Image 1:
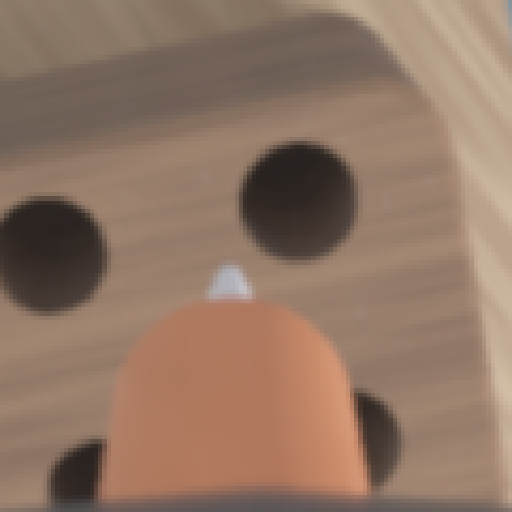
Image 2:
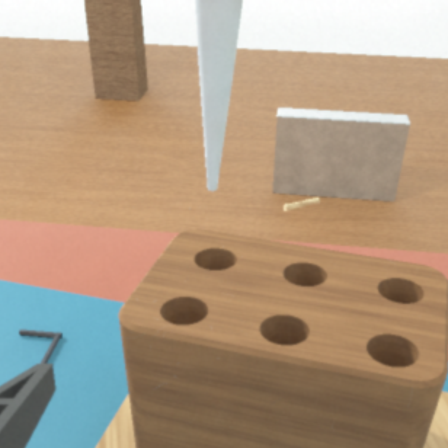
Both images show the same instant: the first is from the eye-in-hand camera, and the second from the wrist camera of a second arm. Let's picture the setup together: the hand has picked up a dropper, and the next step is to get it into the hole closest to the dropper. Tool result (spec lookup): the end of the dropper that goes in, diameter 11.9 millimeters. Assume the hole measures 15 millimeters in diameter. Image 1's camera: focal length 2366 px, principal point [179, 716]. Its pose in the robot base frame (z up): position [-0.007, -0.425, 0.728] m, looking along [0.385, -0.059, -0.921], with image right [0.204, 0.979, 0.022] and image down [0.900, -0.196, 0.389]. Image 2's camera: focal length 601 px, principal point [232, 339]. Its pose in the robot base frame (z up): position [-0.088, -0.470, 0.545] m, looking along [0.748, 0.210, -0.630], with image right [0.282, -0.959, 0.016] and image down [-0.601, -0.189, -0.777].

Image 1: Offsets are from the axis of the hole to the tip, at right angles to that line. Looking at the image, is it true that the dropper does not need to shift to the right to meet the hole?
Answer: No
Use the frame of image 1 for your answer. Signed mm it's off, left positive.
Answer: 10.4 mm
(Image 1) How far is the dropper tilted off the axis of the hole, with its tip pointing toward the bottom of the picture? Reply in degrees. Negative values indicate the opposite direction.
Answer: -1
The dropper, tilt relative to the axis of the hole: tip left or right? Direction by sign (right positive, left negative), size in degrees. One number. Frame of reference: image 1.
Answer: 2
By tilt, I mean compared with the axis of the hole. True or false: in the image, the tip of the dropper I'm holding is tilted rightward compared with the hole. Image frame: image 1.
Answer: True
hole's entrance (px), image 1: [298, 202]
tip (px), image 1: [229, 276]
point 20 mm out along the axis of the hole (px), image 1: [310, 235]
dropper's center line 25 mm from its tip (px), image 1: [230, 336]
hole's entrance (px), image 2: [184, 310]
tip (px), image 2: [212, 188]
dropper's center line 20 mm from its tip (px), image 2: [215, 110]
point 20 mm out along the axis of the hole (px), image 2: [181, 254]
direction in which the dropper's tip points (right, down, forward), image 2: [-0.05, 0.77, 0.63]
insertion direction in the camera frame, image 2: [-0.02, 0.78, 0.63]
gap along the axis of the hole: 42.8 mm
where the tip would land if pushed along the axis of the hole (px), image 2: [213, 320]
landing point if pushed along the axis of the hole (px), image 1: [214, 200]
